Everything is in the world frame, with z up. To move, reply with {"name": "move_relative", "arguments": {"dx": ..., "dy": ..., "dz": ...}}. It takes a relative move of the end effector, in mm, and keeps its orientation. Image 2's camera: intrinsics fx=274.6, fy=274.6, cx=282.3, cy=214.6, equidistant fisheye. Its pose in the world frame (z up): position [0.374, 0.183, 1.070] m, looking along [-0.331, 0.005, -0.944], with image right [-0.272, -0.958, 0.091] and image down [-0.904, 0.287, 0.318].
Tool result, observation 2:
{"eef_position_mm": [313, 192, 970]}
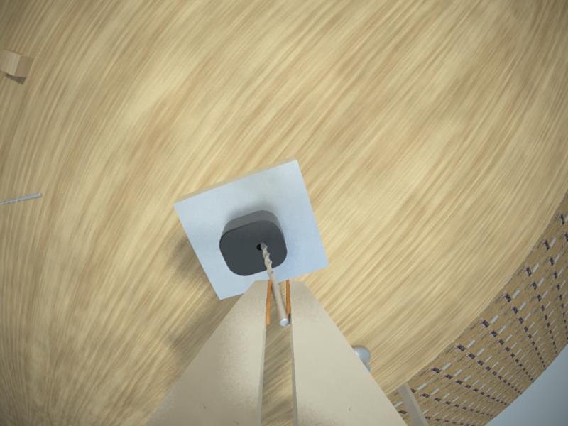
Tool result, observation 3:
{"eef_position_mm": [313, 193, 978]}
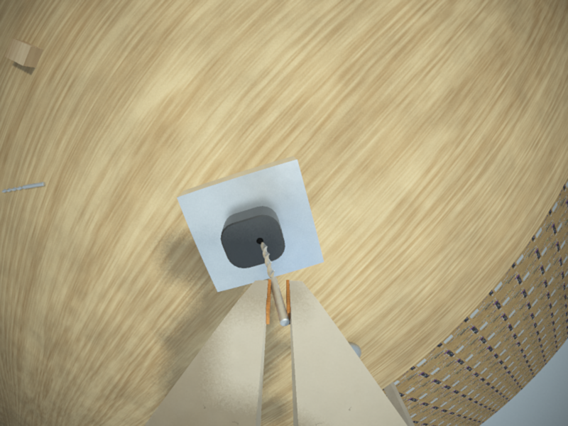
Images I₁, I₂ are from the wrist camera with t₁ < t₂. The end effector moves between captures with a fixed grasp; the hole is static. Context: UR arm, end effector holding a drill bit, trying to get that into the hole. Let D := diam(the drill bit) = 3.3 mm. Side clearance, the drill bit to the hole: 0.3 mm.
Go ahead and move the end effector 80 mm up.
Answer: {"name": "move_relative", "arguments": {"dx": 0, "dy": 0, "dz": 80}}
